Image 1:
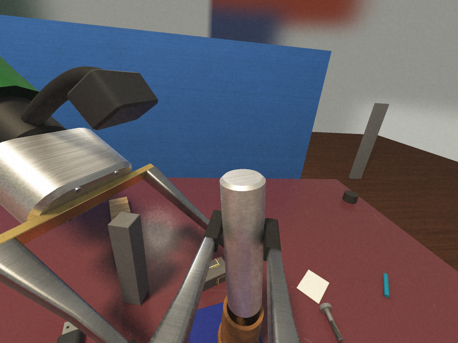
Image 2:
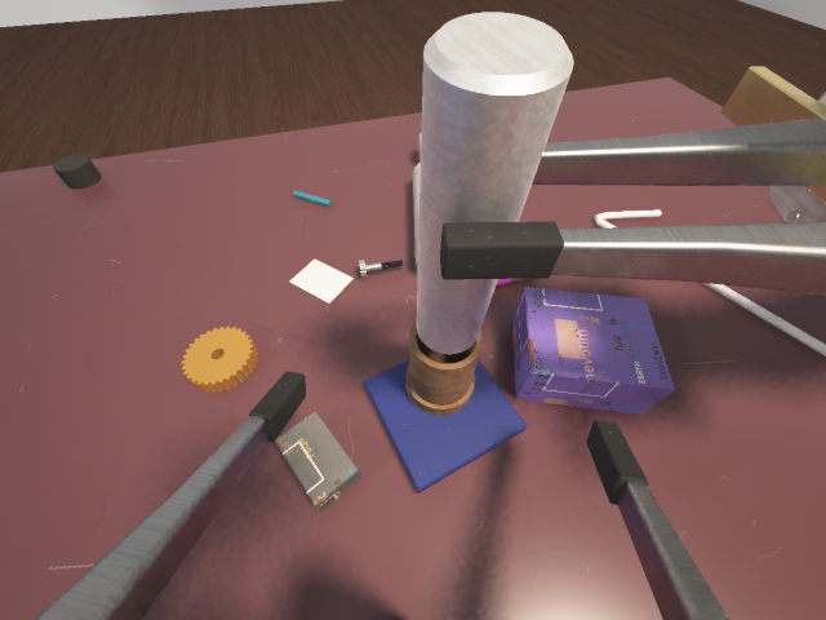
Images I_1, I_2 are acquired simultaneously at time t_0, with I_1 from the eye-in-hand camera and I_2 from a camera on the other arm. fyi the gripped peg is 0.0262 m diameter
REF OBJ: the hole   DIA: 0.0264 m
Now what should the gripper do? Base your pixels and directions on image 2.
Swing the gripped peg's top 7° away from the viewer, pivoting on its tip. Then guide it straight in.
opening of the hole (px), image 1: [243, 307]
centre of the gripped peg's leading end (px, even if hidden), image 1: [244, 301]
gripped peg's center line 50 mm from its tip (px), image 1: [243, 251]
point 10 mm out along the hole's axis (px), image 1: [244, 298]
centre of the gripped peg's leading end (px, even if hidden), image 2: [447, 327]
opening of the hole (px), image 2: [445, 337]
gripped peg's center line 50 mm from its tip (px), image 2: [461, 250]
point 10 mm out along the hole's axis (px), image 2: [447, 324]
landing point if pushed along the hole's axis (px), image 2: [446, 337]
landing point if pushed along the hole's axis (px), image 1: [243, 307]
